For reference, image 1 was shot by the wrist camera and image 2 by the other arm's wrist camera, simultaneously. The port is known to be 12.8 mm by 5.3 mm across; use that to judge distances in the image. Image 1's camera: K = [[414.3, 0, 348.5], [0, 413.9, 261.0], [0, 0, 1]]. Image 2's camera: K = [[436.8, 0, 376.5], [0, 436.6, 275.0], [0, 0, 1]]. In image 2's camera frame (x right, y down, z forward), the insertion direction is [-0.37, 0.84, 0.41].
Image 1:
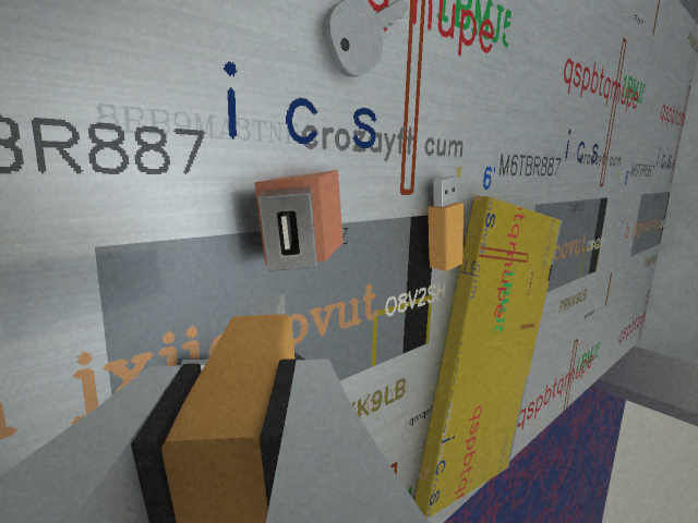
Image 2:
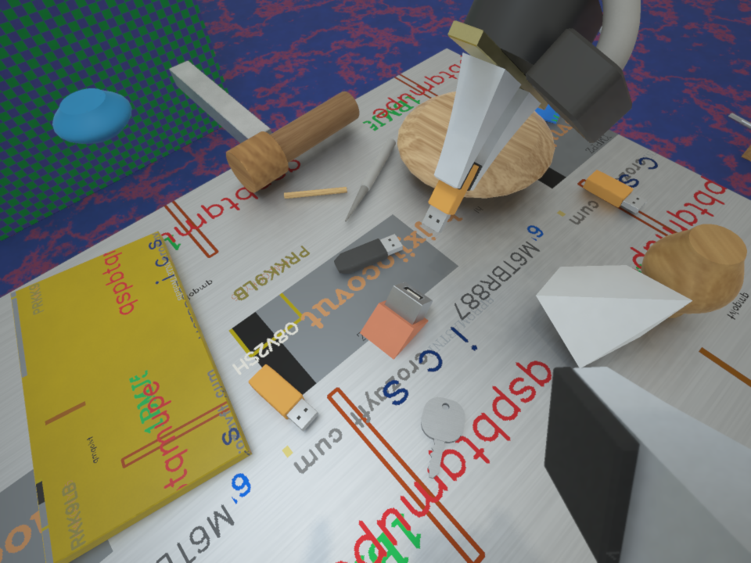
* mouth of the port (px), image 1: [288, 233]
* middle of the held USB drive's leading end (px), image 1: [274, 321]
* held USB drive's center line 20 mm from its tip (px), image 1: [256, 378]
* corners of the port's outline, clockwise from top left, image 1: [276, 211], [295, 210], [300, 254], [281, 255]
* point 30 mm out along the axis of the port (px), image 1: [280, 266]
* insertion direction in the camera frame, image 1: [-0.08, -0.30, 0.95]
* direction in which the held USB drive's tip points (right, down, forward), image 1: [-0.03, -0.30, 0.95]
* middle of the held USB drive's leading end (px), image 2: [431, 227]
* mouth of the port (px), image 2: [413, 292]
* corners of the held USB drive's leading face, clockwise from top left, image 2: [421, 222], [425, 222], [441, 232], [438, 233]
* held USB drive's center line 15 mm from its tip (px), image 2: [443, 204]
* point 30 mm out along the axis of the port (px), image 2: [434, 249]
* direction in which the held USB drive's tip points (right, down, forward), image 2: [-0.40, 0.84, 0.37]
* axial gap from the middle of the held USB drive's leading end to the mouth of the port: 39.7 mm
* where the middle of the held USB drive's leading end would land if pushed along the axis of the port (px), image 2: [403, 285]
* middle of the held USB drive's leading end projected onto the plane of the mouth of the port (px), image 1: [287, 261]
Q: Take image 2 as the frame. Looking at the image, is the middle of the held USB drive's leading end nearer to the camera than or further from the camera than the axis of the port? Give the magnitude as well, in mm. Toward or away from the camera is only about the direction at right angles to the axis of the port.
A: 4.0 mm further
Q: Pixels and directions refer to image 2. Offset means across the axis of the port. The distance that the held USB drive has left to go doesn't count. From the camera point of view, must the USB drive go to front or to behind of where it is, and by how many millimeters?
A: To front, 4.0 mm
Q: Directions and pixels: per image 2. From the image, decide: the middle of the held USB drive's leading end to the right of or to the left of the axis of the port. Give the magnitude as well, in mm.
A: 7.2 mm left
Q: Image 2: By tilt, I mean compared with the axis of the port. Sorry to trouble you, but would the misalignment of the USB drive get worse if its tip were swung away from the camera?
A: No
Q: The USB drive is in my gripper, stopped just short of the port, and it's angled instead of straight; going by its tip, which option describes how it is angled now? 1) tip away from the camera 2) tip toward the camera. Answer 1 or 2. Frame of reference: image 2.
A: 2
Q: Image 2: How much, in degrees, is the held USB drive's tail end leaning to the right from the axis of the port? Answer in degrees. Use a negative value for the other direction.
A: +1
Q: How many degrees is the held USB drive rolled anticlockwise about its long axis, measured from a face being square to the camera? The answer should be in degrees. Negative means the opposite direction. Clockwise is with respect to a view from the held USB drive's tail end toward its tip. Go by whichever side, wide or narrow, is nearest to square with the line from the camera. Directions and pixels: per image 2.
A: -23
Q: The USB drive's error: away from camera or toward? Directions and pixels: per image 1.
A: Away from the camera.
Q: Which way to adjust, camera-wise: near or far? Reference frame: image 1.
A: Near.
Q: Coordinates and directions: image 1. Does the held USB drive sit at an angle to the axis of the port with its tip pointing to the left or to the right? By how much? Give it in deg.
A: 3° right
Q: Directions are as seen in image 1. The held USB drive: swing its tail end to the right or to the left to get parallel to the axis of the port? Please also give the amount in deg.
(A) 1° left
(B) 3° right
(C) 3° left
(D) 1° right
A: B
